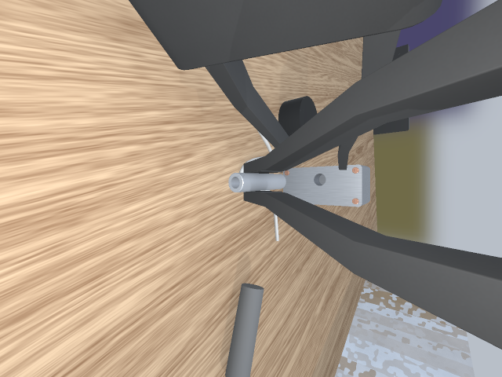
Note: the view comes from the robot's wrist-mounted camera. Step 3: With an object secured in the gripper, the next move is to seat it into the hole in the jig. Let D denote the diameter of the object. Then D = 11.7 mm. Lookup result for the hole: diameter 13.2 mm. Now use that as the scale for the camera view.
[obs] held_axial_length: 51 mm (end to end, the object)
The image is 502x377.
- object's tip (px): (279, 181)
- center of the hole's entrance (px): (319, 179)
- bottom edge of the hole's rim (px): (319, 185)
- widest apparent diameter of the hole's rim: 12 px
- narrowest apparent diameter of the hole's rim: 12 px
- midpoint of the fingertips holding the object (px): (253, 182)
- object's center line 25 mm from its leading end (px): (260, 182)
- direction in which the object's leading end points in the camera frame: [0.61, -0.04, 0.80]
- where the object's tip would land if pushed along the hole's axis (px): (319, 180)
